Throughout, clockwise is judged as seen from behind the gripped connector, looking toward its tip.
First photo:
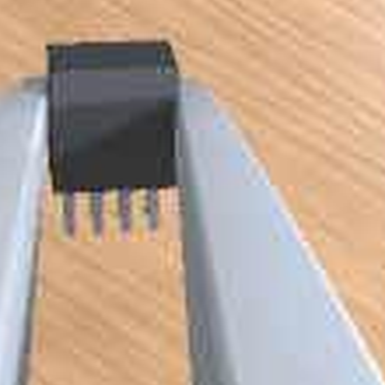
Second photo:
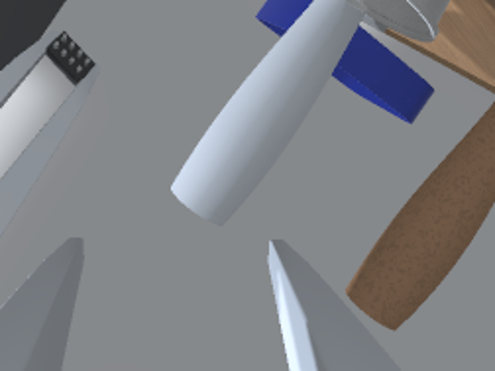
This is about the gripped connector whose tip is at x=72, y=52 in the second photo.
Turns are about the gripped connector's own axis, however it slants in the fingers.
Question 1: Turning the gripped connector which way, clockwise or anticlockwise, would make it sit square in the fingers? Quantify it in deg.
7° clockwise
